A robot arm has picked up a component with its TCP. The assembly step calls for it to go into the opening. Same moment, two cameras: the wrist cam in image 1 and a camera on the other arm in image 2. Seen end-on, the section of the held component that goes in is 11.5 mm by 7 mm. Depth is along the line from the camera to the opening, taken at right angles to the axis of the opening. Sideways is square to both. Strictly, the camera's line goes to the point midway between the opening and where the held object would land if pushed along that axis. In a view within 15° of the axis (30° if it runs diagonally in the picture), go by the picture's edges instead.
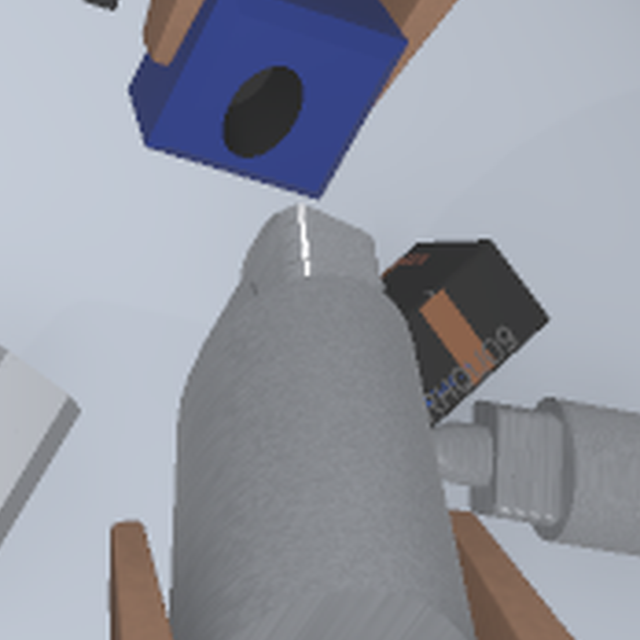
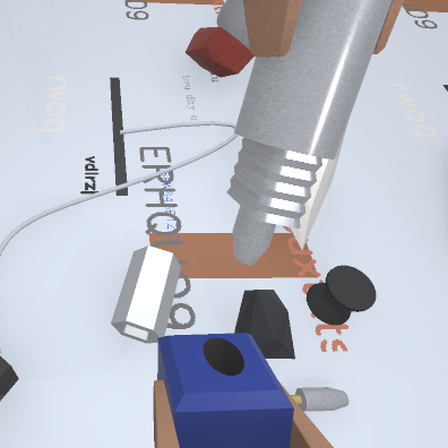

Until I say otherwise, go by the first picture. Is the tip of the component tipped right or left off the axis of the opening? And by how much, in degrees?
right, 10°

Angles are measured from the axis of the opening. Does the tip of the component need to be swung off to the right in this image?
No.

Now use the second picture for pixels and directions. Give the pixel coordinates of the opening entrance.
(223, 355)

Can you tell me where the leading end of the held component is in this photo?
(243, 258)

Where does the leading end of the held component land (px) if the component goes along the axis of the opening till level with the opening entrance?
(236, 350)

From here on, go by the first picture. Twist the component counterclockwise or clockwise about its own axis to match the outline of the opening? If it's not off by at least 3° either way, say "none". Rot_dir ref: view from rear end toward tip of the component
none

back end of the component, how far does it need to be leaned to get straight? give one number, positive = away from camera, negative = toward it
+9°

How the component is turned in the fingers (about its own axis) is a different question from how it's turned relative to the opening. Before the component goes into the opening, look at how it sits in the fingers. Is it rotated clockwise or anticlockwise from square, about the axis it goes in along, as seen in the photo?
It's rotated clockwise from square.

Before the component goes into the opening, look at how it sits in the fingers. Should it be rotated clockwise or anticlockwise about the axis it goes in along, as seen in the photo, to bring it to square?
It should be rotated anticlockwise.

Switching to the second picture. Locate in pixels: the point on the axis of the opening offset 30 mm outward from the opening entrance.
(230, 233)

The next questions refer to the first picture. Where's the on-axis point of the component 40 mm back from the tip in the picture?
(301, 525)

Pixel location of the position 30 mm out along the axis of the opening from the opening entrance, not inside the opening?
(337, 275)

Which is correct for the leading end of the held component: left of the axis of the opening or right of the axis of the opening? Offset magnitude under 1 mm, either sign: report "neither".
left

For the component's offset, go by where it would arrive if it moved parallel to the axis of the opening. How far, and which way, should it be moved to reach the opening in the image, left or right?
3.6 mm right

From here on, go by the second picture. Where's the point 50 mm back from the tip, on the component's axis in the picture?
(321, 14)

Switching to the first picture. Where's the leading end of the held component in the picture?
(280, 235)

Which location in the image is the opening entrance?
(262, 112)

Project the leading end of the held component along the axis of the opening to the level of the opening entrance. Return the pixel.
(229, 114)

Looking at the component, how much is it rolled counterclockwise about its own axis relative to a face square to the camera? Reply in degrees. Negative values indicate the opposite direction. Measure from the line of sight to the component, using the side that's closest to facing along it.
-30
